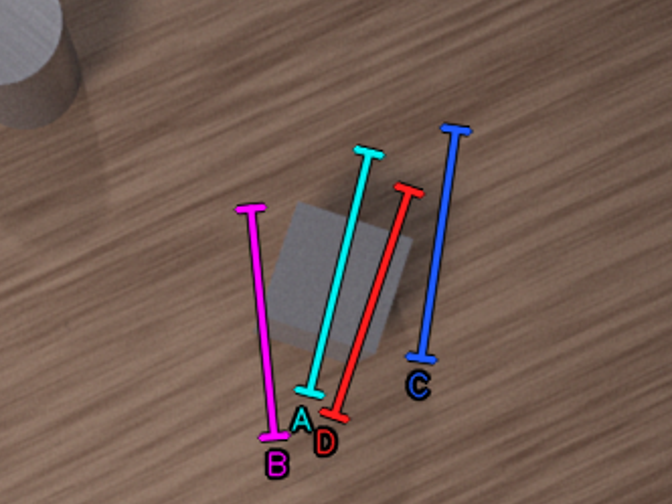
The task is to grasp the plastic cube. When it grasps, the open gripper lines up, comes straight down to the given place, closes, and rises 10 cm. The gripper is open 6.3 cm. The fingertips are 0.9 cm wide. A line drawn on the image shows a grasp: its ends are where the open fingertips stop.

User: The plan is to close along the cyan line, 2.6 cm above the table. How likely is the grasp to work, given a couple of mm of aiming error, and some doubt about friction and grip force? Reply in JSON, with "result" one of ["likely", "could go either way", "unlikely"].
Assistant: {"result": "likely"}
